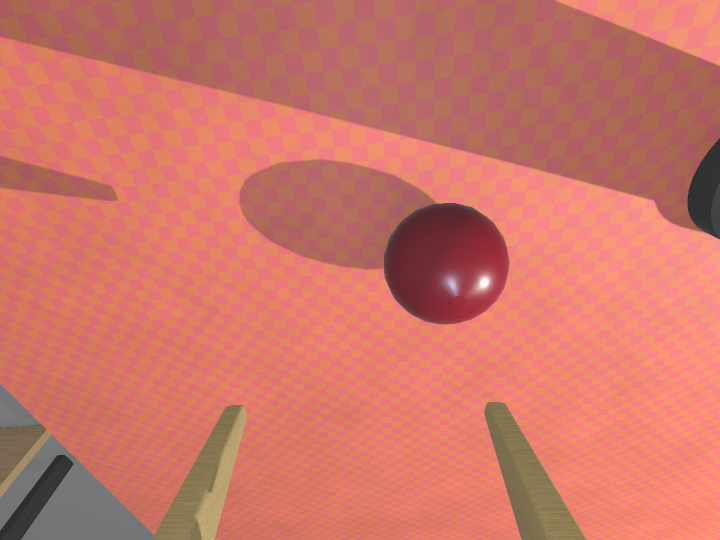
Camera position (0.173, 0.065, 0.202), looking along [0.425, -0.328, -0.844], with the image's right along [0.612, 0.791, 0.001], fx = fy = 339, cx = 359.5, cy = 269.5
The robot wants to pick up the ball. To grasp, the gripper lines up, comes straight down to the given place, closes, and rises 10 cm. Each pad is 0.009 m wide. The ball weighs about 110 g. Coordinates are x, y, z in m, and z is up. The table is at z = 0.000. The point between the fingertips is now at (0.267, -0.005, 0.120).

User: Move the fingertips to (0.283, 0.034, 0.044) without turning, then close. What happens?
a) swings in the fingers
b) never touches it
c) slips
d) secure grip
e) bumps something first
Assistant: d

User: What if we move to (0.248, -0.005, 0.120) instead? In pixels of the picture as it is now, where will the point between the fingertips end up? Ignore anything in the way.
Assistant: (333, 385)

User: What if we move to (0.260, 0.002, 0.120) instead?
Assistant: (369, 392)

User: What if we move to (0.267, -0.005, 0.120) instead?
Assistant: (365, 409)

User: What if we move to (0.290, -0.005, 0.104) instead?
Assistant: (396, 405)

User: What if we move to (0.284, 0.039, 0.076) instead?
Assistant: (458, 311)

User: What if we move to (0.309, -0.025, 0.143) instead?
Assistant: (389, 530)

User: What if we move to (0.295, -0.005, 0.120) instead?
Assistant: (404, 441)
